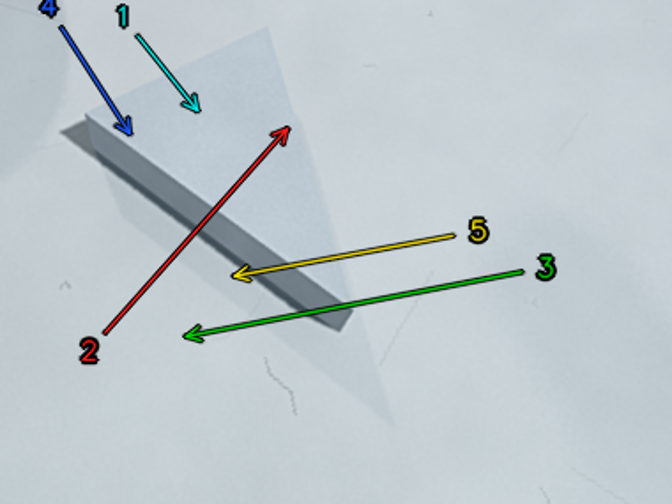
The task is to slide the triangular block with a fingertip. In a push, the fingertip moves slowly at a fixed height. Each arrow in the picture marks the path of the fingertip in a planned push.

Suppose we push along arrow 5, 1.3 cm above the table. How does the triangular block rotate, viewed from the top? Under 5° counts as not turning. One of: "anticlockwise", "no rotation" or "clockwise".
clockwise
